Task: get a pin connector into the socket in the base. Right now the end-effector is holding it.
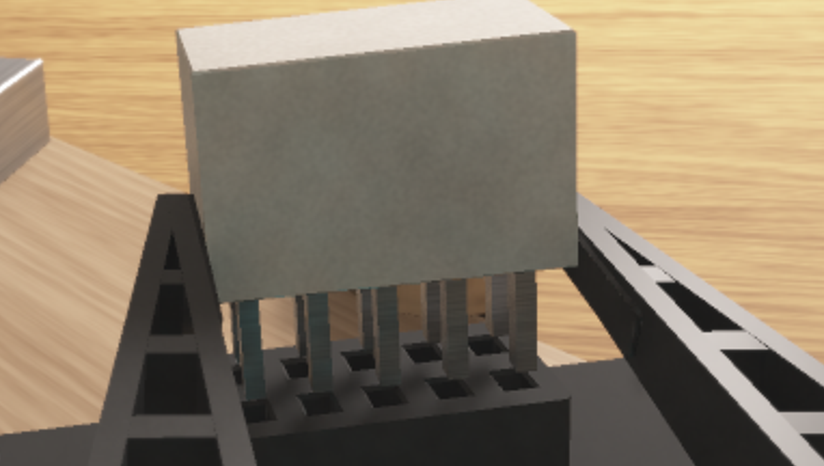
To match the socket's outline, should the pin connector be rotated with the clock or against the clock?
against
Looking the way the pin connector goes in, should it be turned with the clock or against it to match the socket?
Against it
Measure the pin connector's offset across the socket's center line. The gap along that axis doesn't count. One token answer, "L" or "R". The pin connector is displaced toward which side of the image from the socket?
R
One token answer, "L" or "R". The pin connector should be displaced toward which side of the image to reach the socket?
L
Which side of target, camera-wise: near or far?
Near.
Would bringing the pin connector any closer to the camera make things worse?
Yes
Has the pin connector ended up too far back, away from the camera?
No
